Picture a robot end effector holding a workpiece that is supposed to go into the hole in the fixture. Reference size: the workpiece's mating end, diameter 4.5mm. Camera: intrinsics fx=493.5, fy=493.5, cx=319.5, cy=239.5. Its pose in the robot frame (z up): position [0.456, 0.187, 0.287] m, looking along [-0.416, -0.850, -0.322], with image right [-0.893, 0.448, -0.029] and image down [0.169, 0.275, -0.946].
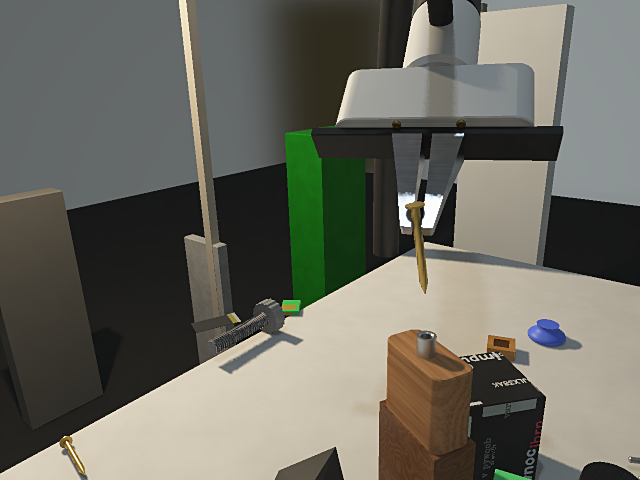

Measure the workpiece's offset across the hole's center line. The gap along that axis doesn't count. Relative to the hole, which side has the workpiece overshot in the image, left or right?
Left
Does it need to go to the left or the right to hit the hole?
right
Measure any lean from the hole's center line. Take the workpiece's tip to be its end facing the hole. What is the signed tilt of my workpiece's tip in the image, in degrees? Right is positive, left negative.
8°
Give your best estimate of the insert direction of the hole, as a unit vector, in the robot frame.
[0.00, 0.00, -1.00]
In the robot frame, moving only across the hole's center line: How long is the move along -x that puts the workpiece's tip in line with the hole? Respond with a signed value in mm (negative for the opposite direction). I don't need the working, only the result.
1.6
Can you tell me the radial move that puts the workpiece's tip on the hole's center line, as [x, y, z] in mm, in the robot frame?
[-1.6, 0.8, 0.0]
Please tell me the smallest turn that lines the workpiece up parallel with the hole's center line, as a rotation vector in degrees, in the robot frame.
[-5, -6, 0]
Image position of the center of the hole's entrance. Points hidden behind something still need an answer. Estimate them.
(426, 335)
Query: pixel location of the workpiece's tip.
(425, 293)
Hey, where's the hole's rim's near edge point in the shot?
(426, 338)
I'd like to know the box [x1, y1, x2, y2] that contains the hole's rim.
[420, 332, 432, 338]
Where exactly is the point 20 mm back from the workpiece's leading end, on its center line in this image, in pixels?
(420, 258)
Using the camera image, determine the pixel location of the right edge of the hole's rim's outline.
(432, 336)
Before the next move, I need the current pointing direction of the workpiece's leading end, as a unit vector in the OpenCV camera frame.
[0.17, 0.94, 0.29]
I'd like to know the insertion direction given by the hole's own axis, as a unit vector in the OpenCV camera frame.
[0.03, 0.95, 0.32]
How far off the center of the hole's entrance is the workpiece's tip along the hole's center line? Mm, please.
24.7 mm
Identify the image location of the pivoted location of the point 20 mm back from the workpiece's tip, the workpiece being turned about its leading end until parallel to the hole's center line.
(426, 258)
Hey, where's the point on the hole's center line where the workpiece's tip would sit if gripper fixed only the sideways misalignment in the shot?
(428, 293)
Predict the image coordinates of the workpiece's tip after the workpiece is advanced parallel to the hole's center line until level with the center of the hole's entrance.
(423, 335)
